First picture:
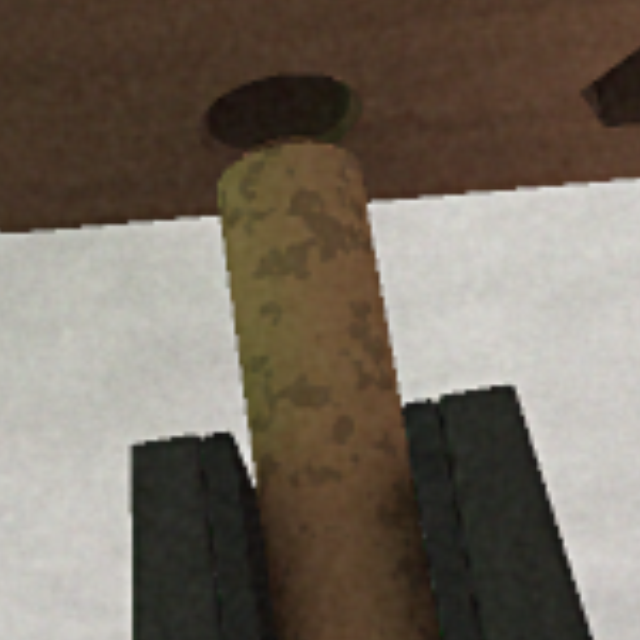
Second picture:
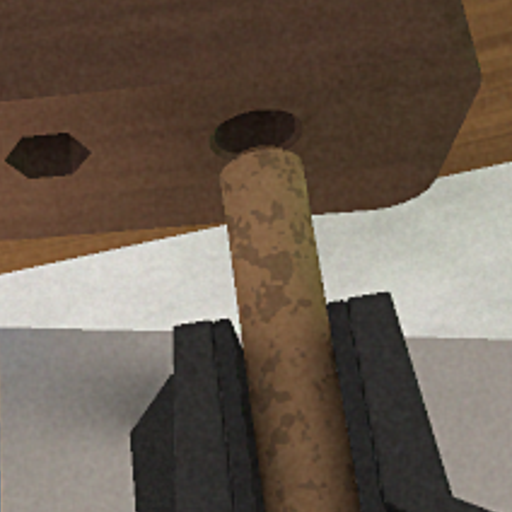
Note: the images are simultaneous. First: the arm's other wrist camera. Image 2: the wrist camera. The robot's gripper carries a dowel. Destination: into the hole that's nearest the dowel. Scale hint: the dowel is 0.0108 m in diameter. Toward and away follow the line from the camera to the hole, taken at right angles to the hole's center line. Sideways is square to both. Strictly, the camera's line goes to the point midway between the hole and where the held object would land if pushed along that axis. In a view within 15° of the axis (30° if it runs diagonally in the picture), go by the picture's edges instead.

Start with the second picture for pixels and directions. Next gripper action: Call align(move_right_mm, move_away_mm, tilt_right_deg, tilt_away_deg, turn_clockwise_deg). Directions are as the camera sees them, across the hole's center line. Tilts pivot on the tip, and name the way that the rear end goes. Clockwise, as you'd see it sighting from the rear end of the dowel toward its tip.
align(0.0, 0.0, 0, 0, 0)
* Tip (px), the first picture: (284, 162)
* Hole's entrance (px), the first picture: (278, 120)
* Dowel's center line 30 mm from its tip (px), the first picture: (339, 514)
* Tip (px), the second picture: (259, 160)
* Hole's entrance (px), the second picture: (255, 136)
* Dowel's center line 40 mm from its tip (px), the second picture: (301, 438)
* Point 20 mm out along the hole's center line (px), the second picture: (274, 263)
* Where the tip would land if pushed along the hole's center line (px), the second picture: (255, 136)
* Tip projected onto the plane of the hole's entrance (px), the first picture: (278, 120)
